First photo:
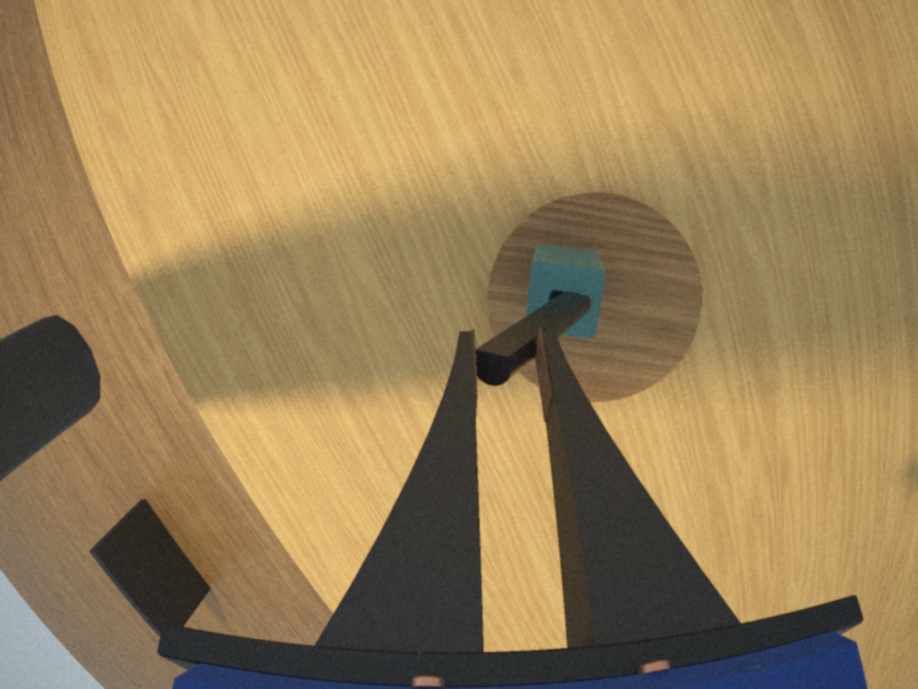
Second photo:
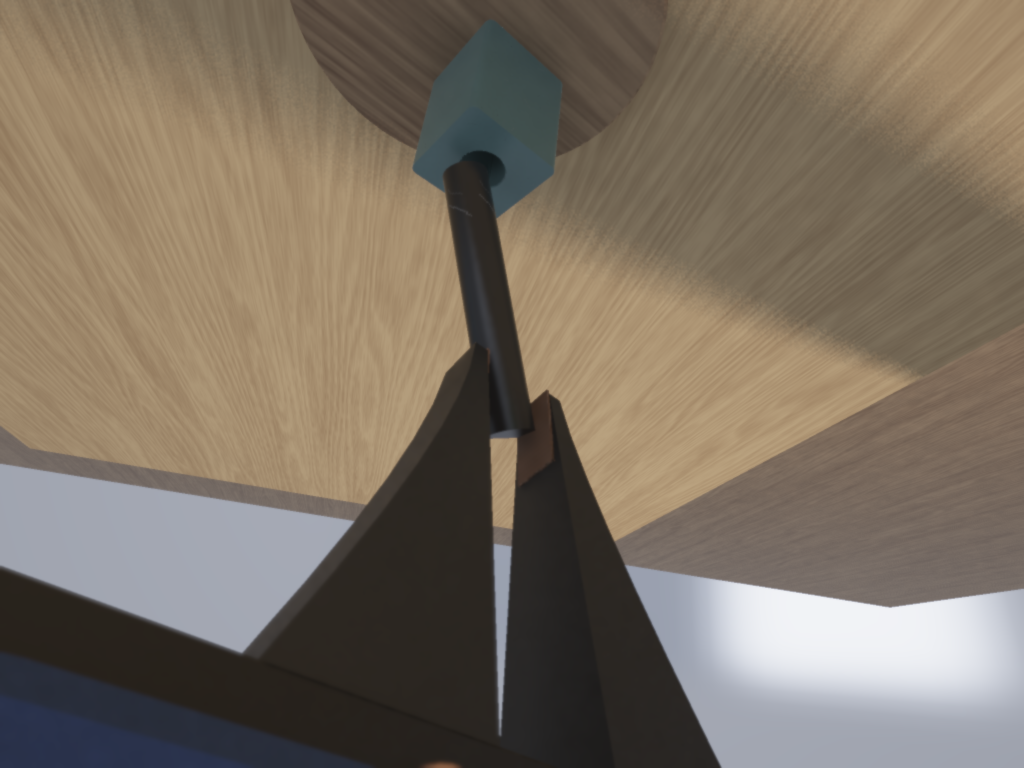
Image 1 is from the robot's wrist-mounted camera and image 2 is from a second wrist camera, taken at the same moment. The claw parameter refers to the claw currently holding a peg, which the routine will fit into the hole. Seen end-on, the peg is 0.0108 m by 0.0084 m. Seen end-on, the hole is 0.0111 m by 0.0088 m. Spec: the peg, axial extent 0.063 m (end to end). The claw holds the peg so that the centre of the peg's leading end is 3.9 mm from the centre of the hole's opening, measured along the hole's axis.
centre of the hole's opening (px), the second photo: (482, 170)
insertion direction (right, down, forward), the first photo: [0.19, -0.38, 0.90]
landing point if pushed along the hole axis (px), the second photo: (467, 163)
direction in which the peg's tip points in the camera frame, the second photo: [-0.17, -0.95, 0.26]
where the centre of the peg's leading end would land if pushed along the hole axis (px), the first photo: (575, 299)
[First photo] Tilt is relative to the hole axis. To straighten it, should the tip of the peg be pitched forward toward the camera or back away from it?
The tip should be pitched forward toward the camera.
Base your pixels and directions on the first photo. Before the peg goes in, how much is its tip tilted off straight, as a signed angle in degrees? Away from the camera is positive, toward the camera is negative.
+3.9°
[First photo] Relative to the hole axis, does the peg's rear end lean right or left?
left
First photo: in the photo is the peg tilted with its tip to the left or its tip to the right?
right
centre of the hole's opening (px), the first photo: (564, 300)
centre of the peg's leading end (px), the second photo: (465, 175)
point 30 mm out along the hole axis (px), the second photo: (465, 268)
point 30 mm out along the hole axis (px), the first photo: (565, 330)
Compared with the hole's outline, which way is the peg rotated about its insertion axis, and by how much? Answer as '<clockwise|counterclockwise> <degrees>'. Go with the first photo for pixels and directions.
counterclockwise 3.5
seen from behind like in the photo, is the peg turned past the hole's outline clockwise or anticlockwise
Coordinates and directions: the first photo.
anticlockwise
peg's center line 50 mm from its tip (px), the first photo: (513, 348)
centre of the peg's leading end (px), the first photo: (575, 302)
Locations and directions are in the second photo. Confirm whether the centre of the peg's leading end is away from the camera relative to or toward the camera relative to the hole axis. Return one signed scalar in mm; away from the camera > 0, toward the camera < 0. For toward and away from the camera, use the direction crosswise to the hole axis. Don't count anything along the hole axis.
-0.9
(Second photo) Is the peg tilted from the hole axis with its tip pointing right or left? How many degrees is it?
left, 17.6 degrees
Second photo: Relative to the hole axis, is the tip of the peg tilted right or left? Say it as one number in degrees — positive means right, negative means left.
-17.6
